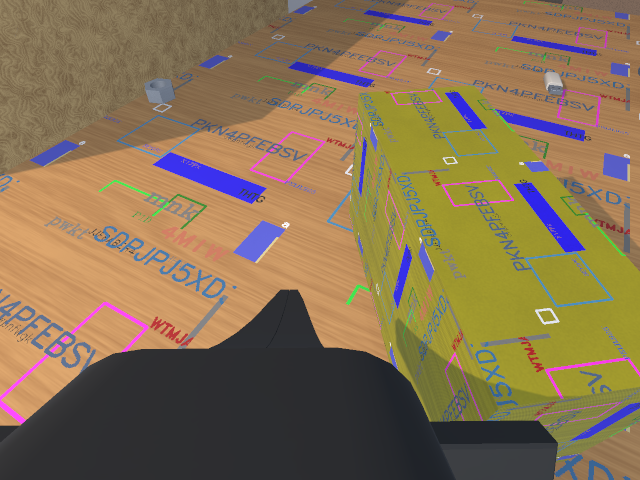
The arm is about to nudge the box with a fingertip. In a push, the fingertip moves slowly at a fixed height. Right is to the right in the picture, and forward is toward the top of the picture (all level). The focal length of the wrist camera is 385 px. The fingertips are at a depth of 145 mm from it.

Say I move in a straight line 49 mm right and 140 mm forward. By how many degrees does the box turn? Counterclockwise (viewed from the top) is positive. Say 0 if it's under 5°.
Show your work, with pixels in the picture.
The push goes from (289, 303) to (381, 113).
In the picture, it goes mostly up.
The center of mass is at (452, 258). Projected to the push's height, it's at (465, 225).
The push's line passes left of the center of mass.
Pushing up, left of the center of mass, turns it clockwise.
Answer: -13

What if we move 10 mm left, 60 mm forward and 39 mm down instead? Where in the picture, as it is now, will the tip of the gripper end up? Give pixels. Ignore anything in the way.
(281, 251)

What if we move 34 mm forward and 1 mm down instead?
(294, 239)
